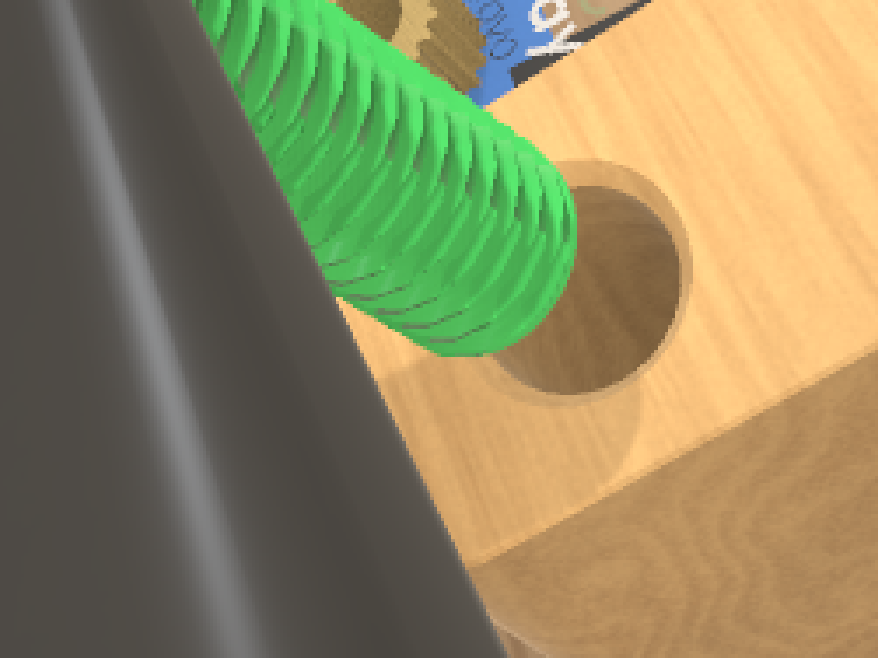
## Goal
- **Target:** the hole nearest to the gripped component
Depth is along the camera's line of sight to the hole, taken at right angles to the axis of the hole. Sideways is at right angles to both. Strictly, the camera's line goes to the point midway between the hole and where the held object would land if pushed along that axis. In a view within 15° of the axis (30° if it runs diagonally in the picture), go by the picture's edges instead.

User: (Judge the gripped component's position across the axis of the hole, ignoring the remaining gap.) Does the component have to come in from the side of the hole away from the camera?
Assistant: No
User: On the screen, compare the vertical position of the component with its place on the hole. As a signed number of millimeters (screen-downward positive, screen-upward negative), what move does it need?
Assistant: -3 mm
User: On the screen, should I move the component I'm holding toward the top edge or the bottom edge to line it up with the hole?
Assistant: top
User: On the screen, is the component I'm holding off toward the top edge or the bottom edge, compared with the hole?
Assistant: bottom
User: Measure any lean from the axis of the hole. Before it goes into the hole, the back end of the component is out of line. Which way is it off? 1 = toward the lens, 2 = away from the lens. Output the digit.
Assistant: 2
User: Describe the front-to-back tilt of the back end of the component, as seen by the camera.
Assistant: Leaning away from the camera
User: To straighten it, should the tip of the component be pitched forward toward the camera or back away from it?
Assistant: The tip should be pitched back away from the camera.
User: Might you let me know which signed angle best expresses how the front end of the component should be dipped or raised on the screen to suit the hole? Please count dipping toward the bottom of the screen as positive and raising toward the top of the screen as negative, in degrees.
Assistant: +6°
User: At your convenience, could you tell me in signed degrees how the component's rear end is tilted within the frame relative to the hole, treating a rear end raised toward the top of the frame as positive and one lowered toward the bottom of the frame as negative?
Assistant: -6°
